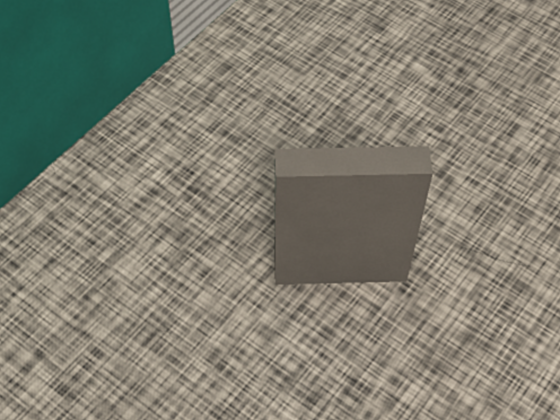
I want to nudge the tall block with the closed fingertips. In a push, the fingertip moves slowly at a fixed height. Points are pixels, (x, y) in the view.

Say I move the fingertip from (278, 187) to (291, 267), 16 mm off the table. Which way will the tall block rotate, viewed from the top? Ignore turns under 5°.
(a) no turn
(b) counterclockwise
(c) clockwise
b
